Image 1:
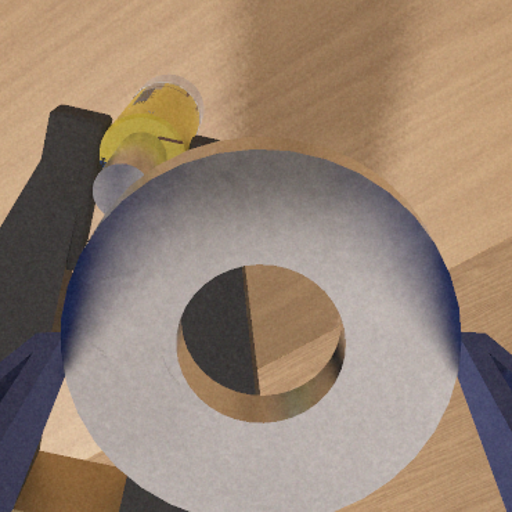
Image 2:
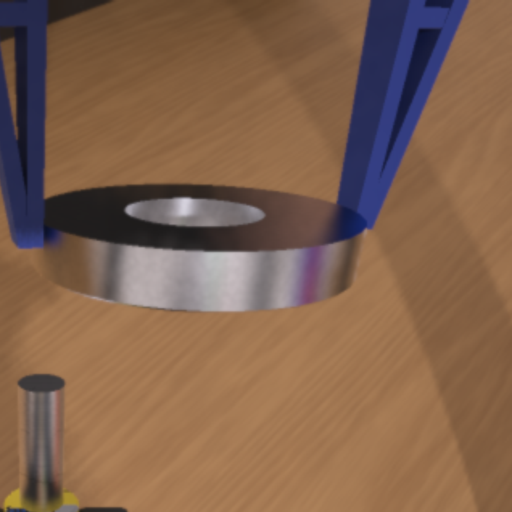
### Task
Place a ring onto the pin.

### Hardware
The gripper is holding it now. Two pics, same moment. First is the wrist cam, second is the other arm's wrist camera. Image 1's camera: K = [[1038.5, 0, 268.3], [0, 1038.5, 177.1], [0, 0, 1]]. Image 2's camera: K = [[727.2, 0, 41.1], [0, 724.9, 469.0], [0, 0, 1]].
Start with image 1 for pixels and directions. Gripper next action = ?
Move the ring 20.7 mm to the left and 5.2 mm nearer to the camera. Then slide it straight on.
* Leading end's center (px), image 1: (261, 321)
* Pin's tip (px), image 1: (121, 191)
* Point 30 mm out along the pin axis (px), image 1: (82, 260)
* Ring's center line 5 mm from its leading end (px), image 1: (261, 338)
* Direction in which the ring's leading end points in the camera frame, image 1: [0.00, -0.24, 0.97]
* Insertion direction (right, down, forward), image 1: [0.00, -0.23, 0.97]
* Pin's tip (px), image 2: (41, 382)
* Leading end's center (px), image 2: (188, 263)
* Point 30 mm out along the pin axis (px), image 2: (41, 186)
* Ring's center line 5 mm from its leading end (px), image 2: (192, 226)
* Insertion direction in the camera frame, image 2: [0.00, 0.86, 0.50]
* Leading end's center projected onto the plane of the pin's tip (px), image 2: (174, 397)
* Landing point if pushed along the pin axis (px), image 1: (262, 266)
